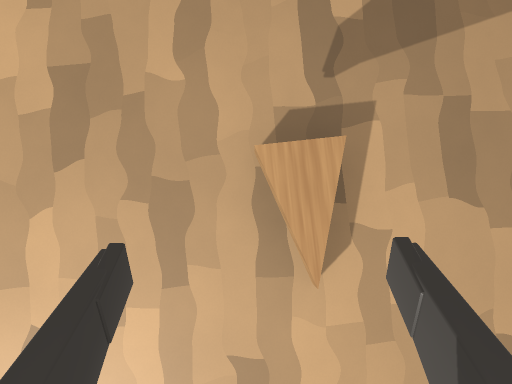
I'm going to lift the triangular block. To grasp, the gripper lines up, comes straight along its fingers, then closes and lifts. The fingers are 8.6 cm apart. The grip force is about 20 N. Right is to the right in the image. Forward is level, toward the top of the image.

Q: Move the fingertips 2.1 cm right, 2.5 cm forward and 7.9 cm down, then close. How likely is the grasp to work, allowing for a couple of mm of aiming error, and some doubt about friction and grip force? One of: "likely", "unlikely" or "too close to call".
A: likely

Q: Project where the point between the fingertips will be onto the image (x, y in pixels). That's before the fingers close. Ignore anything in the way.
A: [297, 202]

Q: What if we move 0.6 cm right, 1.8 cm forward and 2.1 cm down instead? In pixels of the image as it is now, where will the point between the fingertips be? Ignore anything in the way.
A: [274, 209]
